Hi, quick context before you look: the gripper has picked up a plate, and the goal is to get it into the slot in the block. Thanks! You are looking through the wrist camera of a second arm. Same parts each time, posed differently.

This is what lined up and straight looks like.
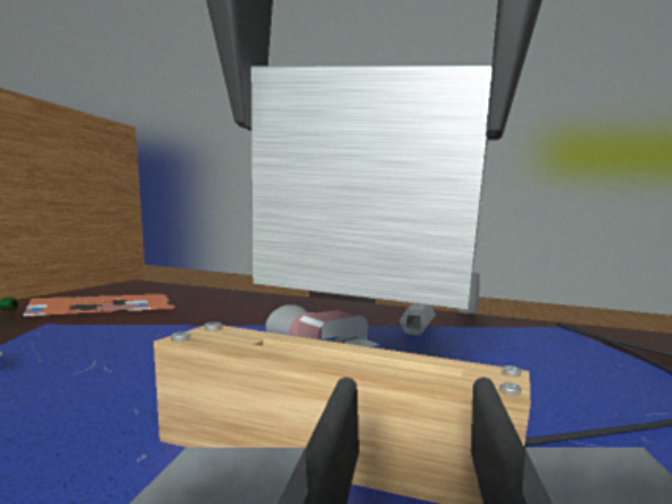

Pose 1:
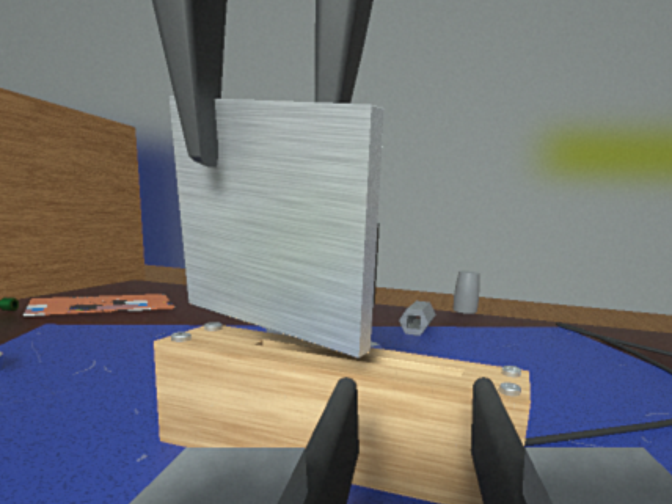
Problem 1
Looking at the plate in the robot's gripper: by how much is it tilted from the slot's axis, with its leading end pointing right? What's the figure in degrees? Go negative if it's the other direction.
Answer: 1
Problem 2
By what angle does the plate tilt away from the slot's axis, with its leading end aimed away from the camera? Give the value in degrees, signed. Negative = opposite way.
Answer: 7
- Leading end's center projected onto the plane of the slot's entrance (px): [271, 351]
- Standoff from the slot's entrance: 8.5 mm

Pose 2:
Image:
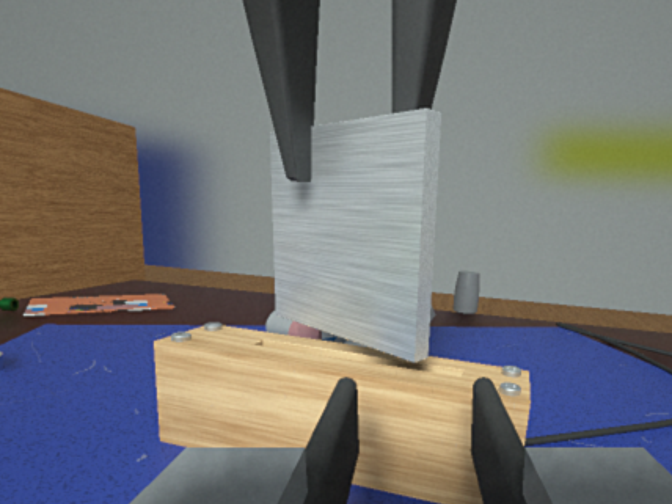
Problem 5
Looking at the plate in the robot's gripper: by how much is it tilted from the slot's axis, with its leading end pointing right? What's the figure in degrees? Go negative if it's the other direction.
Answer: 2
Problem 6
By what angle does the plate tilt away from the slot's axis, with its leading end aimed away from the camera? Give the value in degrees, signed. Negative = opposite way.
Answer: 1
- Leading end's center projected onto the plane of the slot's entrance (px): [340, 351]
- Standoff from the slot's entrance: 6.2 mm

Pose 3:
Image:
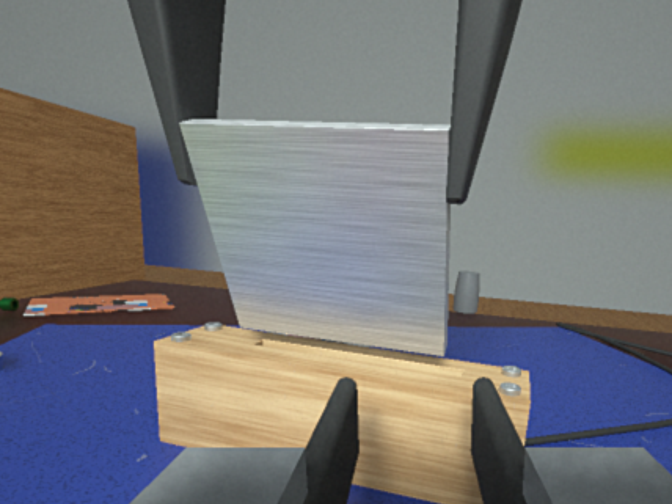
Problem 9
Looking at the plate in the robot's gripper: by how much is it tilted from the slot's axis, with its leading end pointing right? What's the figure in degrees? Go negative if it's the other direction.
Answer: 8
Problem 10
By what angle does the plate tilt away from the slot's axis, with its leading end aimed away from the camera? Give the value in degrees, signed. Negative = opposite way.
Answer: 20
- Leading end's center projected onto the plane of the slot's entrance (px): [339, 353]
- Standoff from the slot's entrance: 5.8 mm

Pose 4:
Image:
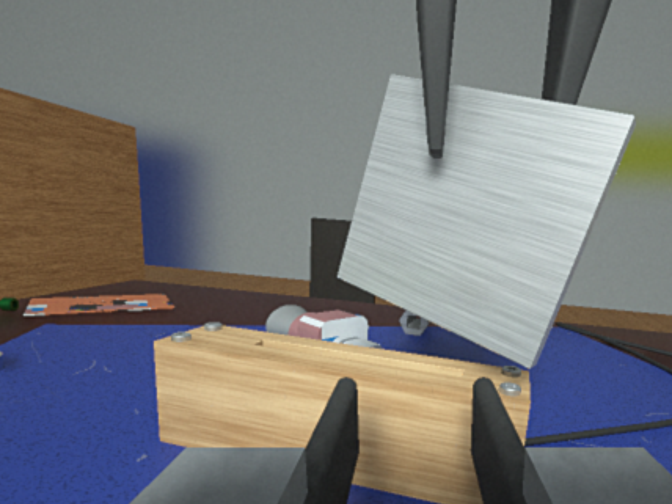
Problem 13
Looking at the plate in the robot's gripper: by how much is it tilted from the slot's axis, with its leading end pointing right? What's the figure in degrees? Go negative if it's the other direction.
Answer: -13
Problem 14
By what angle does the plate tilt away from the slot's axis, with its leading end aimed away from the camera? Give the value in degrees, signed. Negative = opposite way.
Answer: 3
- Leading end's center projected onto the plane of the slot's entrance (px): [422, 367]
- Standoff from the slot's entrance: 16.0 mm

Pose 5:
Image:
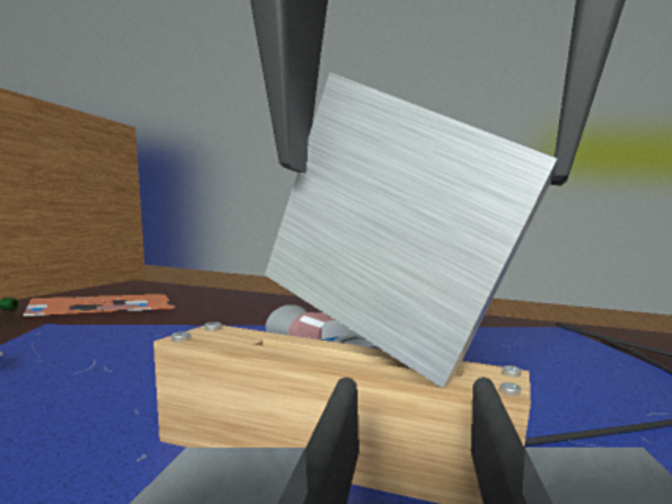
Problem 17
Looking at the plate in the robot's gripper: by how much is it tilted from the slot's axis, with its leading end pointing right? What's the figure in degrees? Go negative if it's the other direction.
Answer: -18
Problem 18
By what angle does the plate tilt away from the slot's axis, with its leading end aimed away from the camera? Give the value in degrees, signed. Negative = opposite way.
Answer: 8
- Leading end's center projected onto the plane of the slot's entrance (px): [349, 361]
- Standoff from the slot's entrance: 11.5 mm

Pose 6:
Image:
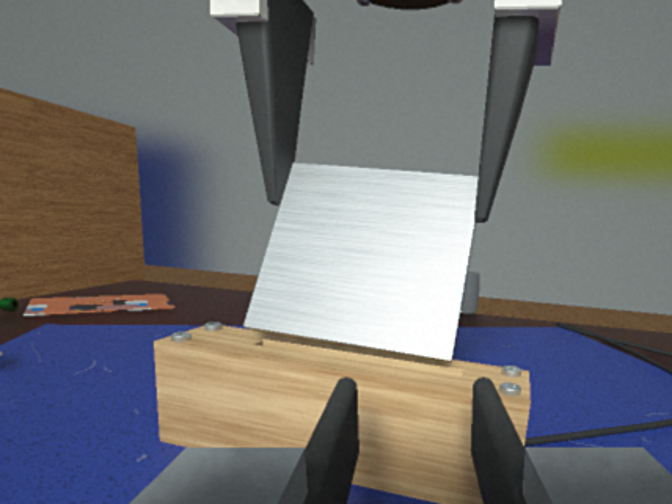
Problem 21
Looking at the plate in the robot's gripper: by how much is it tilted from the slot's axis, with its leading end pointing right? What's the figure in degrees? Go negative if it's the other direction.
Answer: -11
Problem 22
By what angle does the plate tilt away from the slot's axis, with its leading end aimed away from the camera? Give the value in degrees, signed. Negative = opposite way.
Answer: -26
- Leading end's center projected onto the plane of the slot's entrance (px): [343, 355]
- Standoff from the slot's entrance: 3.6 mm
